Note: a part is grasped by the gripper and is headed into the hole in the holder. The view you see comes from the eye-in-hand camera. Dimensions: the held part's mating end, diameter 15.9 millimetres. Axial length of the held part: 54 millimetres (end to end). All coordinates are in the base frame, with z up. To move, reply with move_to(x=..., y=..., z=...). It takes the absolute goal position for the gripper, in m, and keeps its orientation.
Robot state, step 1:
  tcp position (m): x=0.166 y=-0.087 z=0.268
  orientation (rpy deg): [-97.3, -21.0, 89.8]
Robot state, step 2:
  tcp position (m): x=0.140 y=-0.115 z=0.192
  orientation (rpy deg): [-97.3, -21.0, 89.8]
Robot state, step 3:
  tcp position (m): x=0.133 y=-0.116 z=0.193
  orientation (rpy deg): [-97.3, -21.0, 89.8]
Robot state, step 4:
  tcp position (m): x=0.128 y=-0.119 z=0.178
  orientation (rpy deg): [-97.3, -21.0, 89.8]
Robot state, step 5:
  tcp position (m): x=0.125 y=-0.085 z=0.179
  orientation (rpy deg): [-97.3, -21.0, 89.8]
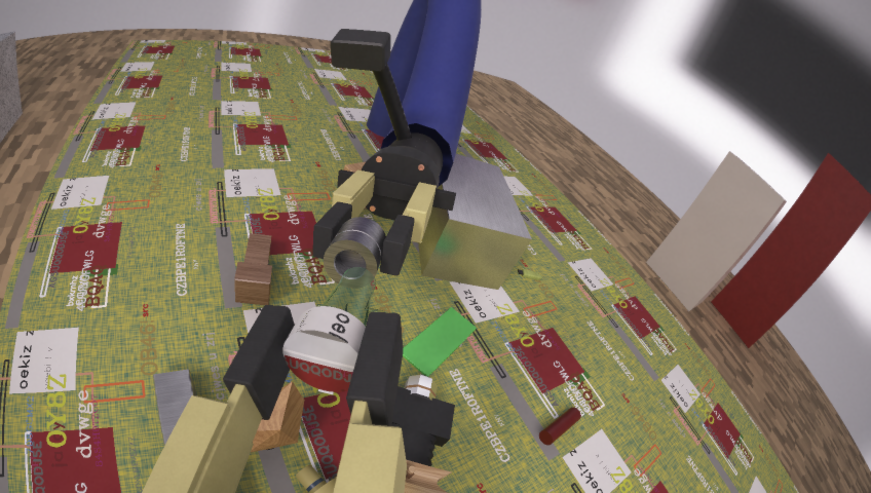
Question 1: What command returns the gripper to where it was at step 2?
move_to(x=0.140, y=-0.115, z=0.192)
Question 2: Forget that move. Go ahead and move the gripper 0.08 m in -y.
move_to(x=0.125, y=-0.165, z=0.179)
